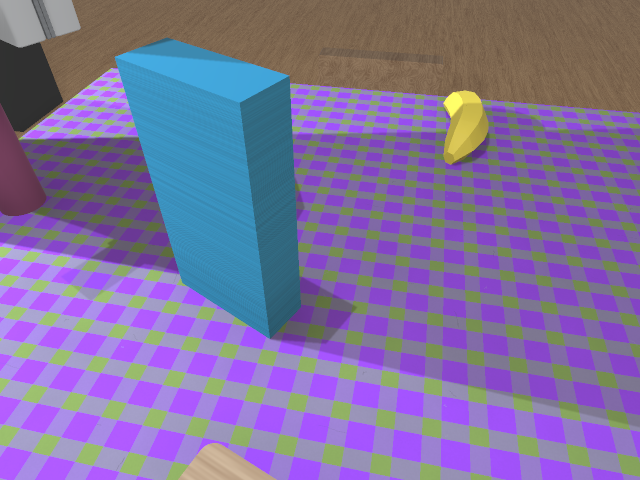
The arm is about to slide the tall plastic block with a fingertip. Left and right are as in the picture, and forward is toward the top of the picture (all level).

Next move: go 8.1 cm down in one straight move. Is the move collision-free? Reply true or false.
true
